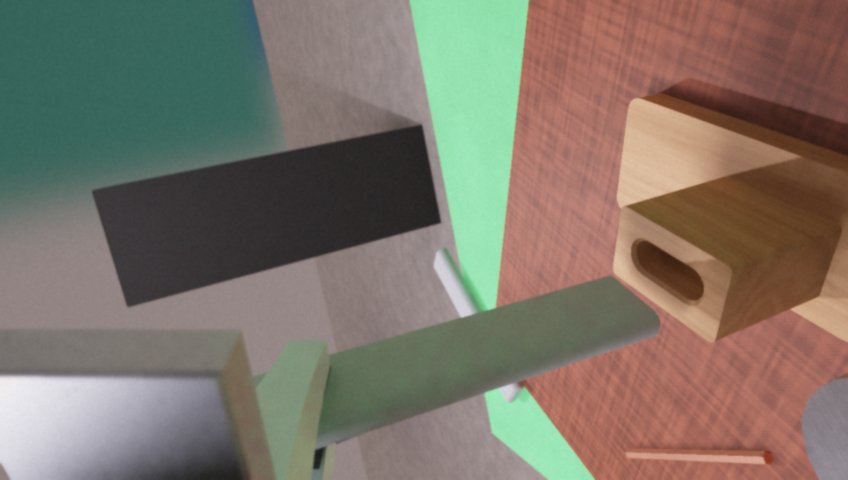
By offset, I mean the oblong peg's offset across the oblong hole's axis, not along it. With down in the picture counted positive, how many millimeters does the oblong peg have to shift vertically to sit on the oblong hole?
-5 mm
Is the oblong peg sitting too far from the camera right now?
Yes
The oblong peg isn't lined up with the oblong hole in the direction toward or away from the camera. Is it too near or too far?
Too far
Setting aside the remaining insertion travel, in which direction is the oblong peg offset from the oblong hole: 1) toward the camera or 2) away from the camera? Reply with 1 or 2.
2
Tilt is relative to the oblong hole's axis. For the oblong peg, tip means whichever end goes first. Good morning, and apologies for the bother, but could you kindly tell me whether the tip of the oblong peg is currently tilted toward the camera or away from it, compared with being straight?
Toward
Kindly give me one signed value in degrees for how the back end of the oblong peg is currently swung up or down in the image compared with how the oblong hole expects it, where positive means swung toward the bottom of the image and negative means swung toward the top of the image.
-3°
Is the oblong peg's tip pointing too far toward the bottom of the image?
Yes
